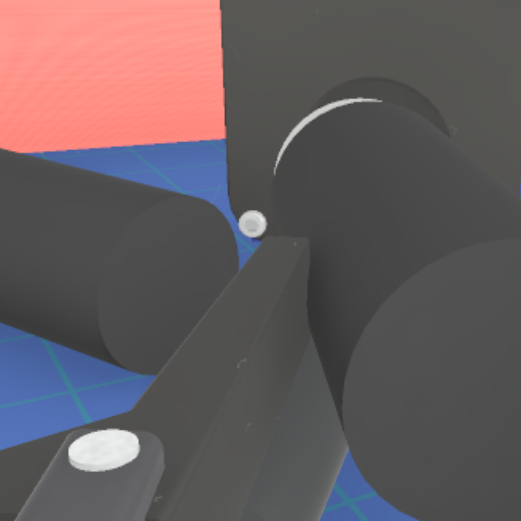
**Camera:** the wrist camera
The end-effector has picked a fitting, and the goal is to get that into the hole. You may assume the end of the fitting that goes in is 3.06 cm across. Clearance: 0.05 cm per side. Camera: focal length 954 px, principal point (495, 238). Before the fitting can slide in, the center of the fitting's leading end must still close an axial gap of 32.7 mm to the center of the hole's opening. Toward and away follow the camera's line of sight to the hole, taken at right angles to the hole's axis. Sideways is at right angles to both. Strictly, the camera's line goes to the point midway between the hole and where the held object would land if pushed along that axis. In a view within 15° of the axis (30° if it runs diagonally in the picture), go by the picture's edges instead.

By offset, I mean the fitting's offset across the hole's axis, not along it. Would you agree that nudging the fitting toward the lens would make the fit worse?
Yes
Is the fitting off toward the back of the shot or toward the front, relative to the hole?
Toward the front
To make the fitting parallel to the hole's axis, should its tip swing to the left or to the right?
right
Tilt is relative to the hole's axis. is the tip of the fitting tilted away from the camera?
yes
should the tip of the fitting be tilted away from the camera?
no
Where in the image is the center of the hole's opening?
(375, 154)
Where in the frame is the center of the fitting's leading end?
(357, 179)
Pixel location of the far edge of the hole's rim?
(348, 216)
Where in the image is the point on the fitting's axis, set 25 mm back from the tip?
(385, 219)
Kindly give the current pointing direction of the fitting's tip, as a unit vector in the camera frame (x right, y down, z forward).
[-0.31, -0.31, 0.90]
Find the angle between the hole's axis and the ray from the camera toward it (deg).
16
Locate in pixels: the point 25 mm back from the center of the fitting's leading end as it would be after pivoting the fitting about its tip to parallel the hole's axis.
(338, 222)
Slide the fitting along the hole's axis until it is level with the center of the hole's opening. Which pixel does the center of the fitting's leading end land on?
(376, 138)
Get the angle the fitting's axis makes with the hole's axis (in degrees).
17
